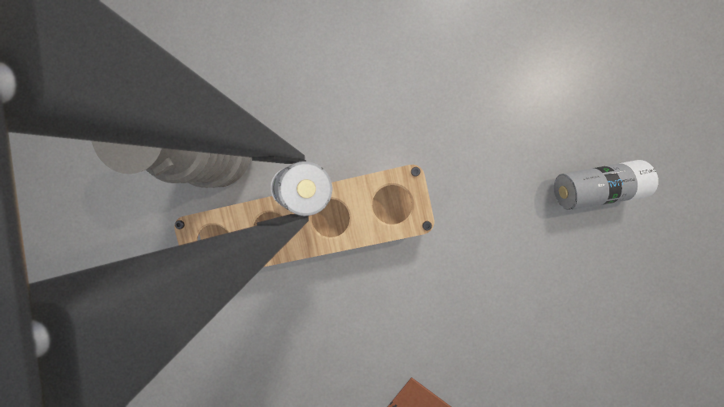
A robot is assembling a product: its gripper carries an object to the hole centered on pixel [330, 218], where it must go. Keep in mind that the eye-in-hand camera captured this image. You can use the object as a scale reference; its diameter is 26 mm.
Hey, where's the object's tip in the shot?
(291, 187)

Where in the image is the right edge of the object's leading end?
(312, 187)

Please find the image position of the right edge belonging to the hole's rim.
(349, 218)

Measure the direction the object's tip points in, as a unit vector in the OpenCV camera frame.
[-0.37, -0.06, 0.93]

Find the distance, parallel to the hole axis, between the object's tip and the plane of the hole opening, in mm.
Unclear from nearly end-on: about 5 to 26 mm. A look from the side would settle it.

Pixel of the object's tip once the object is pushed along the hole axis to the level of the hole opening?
(300, 187)

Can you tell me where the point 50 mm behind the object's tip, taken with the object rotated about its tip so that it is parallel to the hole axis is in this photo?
(256, 190)

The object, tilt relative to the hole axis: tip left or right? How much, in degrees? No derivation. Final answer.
Left, 26°

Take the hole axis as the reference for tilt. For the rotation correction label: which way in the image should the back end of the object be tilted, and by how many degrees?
Left, 26°

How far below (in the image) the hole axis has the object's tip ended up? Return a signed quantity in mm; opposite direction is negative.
-21.8
